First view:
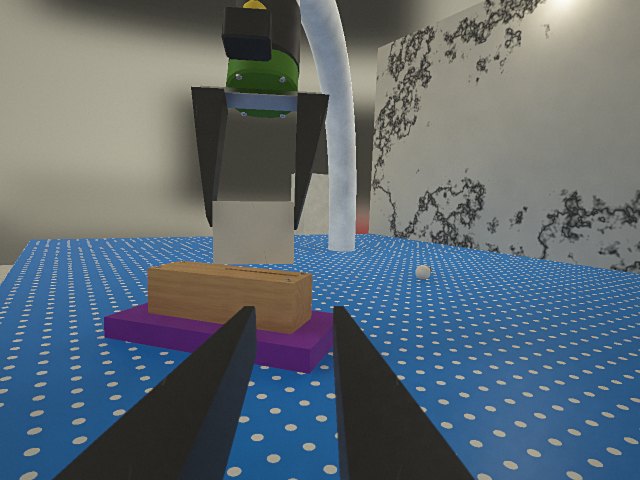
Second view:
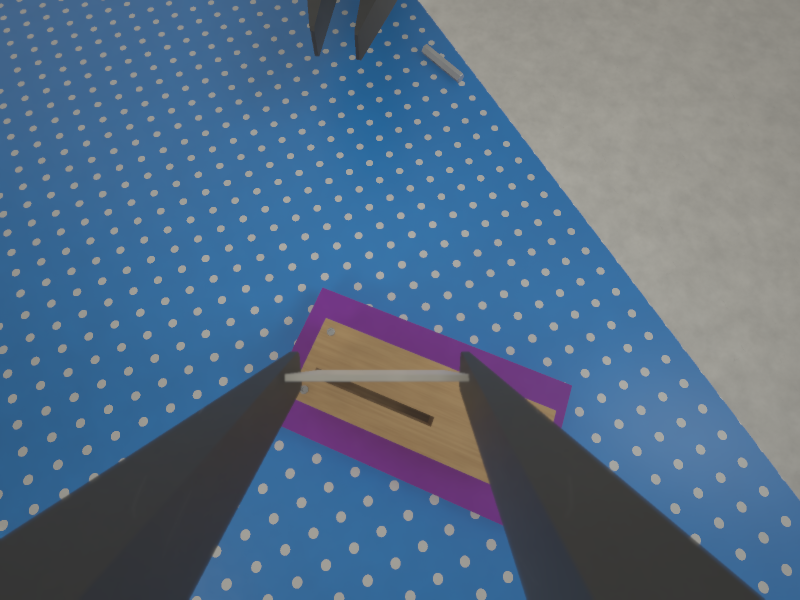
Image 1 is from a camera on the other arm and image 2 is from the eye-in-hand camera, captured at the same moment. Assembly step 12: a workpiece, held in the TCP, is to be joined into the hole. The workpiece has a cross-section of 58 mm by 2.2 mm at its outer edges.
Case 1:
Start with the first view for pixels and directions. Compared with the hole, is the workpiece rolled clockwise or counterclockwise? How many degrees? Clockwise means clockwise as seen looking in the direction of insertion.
counterclockwise, 22 degrees
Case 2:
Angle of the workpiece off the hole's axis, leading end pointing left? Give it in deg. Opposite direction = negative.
-1
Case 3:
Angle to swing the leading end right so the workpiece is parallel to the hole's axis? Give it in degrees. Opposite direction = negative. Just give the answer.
-1
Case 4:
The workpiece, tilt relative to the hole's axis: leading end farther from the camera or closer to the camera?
closer
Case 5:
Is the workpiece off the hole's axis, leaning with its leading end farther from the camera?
no
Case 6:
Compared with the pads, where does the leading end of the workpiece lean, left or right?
right
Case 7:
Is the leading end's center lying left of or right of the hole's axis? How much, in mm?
left, 5.4 mm
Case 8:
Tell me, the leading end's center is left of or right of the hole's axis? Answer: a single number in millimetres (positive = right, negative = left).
-5.4
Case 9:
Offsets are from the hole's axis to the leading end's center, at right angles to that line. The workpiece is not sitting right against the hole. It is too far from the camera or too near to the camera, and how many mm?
Too near to the camera, by 10.1 mm.
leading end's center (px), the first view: (253, 264)
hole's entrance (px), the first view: (260, 272)
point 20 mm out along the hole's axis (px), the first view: (261, 245)
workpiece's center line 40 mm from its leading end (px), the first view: (253, 208)
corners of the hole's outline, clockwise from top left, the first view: (224, 269), (227, 268), (299, 275), (297, 276)
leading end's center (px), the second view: (381, 372)
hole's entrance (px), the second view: (372, 396)
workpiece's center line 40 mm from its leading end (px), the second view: (378, 377)
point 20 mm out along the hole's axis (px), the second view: (368, 397)
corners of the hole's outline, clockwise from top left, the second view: (316, 367), (434, 417), (430, 426), (312, 376)
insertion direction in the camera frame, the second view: [0.00, 0.27, 0.96]
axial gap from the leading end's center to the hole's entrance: 7.9 mm
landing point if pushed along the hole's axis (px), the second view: (382, 373)
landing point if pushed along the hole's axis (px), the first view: (253, 274)
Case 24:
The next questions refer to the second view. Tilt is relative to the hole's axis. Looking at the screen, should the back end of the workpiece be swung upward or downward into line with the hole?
upward
